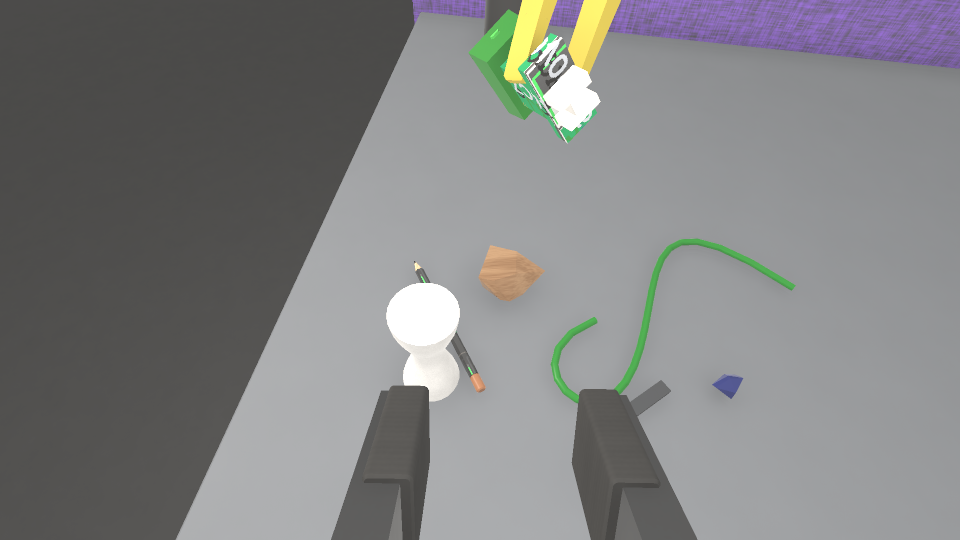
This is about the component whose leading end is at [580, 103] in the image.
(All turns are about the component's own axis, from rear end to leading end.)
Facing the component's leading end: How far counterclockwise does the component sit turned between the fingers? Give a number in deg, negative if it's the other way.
-18.5
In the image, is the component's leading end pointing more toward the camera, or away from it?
Toward
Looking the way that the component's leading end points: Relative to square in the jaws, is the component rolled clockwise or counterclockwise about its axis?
Counterclockwise
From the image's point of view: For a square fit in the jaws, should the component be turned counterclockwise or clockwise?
Counterclockwise
